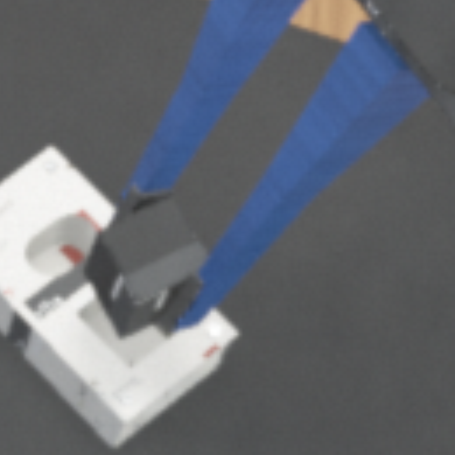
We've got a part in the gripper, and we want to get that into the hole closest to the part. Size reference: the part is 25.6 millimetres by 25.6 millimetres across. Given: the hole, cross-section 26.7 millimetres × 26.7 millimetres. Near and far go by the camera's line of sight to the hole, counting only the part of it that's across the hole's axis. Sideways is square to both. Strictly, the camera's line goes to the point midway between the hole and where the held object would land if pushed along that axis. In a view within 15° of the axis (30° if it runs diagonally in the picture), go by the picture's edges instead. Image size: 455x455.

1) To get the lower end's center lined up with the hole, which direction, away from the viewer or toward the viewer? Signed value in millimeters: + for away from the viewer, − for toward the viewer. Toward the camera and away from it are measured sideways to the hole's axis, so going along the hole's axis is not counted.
-1
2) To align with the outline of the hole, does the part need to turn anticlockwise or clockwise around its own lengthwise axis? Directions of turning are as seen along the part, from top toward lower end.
anticlockwise
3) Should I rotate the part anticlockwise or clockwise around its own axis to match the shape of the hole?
anticlockwise
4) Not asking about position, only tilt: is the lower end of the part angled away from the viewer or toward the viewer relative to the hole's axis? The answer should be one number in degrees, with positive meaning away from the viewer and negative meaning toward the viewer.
9
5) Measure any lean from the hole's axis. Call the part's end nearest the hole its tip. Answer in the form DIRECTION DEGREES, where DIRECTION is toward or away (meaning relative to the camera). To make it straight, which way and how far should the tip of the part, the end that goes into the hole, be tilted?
toward 9
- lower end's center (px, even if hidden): (136, 289)
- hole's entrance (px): (132, 317)
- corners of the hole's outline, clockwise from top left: (74, 312), (134, 266), (190, 322), (129, 369)
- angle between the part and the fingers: 30°
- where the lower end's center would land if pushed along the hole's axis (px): (127, 312)
